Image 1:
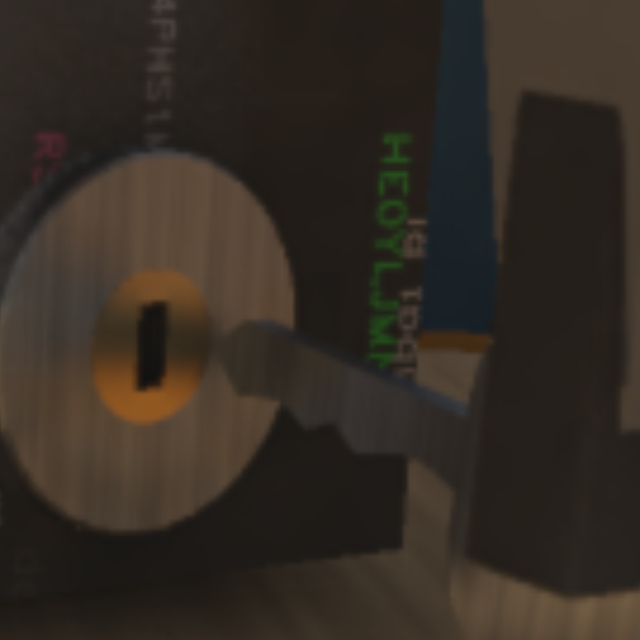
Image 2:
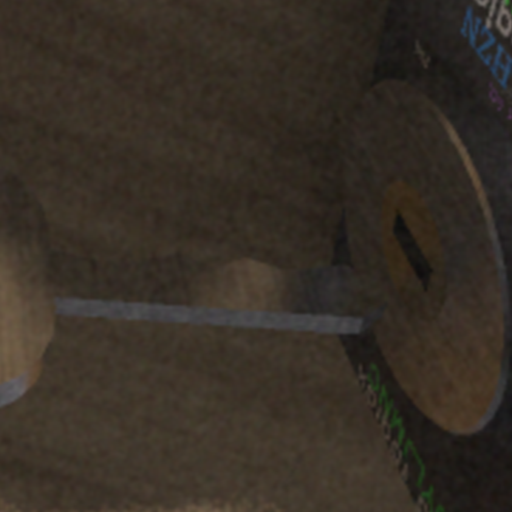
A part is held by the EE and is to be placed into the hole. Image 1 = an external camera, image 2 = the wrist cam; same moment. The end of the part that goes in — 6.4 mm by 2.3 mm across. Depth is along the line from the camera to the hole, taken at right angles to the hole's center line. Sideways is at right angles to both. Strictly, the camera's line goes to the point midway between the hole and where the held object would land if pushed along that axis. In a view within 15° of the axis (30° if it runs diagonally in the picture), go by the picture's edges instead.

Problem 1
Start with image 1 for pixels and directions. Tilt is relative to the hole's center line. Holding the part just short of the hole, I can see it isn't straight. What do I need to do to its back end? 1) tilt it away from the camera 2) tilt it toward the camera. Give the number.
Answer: 1
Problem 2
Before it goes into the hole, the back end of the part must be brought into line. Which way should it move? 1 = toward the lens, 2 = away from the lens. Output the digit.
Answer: 2
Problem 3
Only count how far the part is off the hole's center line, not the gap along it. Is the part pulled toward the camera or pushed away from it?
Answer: pushed
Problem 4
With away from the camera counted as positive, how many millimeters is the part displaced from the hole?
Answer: 7 mm
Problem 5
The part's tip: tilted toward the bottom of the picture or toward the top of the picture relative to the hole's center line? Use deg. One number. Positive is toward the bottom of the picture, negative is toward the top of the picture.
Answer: -7.3
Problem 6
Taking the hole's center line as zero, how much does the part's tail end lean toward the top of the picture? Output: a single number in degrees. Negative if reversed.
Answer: -7.3
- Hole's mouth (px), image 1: x=151, y=346
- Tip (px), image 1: x=232, y=348
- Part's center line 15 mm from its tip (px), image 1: x=340, y=398
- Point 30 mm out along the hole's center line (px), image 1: x=412, y=406
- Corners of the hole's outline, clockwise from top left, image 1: x=139, y=302, x=168, y=300, x=163, y=388, x=134, y=391
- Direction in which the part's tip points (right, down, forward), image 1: [-0.42, -0.33, 0.84]
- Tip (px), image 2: x=382, y=300
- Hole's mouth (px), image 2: x=412, y=250
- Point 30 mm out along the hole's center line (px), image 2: x=89, y=279
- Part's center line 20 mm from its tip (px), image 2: x=173, y=286
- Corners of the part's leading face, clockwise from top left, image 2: x=382, y=283, x=388, y=300, x=381, y=316, x=375, y=300
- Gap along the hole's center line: 1 mm
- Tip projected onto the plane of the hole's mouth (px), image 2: x=395, y=299
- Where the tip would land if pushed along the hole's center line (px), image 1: x=221, y=346
